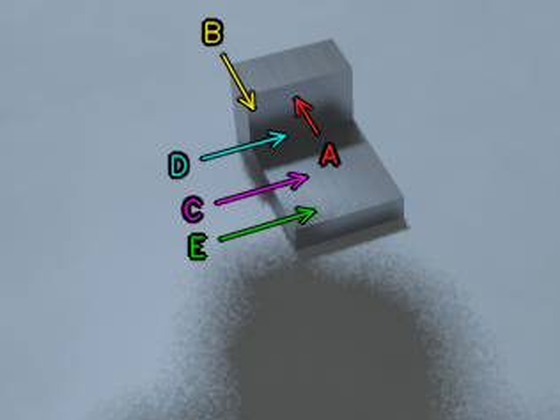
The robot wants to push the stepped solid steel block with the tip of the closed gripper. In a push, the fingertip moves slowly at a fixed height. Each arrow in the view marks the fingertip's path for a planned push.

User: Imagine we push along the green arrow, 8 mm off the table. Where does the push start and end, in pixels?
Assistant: From (220, 239) to (313, 211)

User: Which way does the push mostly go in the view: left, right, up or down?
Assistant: right

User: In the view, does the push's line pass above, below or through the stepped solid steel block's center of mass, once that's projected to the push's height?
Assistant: Below it

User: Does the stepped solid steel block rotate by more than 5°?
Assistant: Yes.
